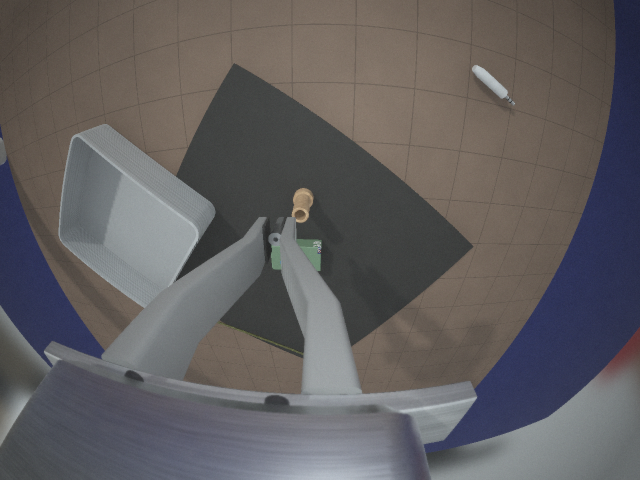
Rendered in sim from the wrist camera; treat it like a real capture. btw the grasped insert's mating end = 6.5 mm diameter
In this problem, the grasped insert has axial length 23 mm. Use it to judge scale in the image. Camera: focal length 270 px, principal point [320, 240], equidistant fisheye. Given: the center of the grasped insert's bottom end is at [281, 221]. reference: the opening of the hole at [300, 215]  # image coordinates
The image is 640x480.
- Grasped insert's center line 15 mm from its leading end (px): [278, 232]
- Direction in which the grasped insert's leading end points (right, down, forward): [0.03, -0.50, 0.87]
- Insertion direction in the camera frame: [0.03, -0.54, 0.84]
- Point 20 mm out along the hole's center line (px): [297, 229]
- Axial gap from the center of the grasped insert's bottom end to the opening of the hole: 26.8 mm
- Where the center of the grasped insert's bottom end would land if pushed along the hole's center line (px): [287, 203]
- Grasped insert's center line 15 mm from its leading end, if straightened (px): [278, 233]
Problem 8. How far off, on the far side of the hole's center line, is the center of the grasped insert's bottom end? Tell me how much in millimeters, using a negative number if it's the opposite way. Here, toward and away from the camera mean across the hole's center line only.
-6.9
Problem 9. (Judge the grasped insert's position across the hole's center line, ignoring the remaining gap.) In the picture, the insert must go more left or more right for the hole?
More right
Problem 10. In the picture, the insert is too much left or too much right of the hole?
Too much left
